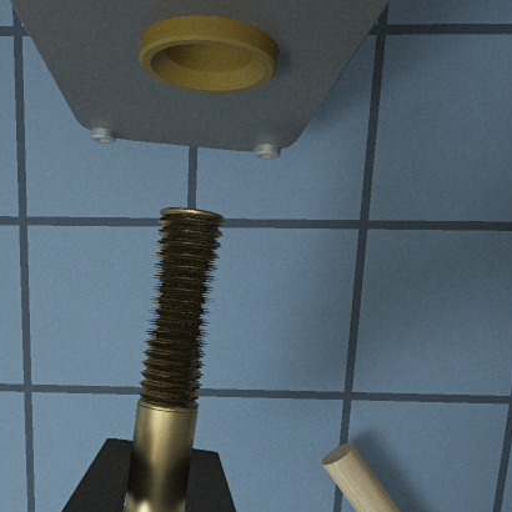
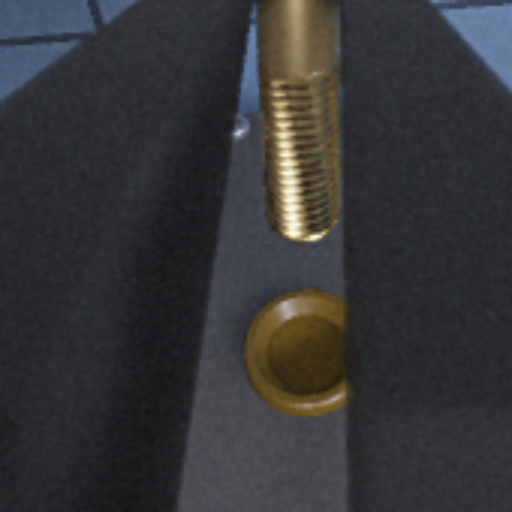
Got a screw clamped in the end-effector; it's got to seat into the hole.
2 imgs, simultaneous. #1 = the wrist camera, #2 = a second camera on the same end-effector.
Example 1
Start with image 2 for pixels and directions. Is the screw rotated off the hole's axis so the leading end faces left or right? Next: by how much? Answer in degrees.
left, 1°
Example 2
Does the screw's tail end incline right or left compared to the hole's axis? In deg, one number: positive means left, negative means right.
-1
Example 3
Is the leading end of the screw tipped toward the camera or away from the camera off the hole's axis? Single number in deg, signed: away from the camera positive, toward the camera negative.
-1
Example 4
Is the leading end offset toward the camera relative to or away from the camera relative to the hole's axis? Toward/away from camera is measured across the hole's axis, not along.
away
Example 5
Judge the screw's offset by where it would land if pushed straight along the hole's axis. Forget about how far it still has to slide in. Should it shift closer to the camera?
Yes
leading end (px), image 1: (192, 213)
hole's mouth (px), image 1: (206, 69)
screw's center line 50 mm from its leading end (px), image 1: (157, 483)
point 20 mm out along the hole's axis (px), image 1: (191, 209)
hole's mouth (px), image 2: (306, 343)
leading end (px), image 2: (302, 213)
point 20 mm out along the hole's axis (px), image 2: (302, 265)
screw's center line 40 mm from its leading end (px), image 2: (297, 18)
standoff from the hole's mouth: 1.90 cm
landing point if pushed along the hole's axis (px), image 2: (306, 287)
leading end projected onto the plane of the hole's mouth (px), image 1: (206, 93)
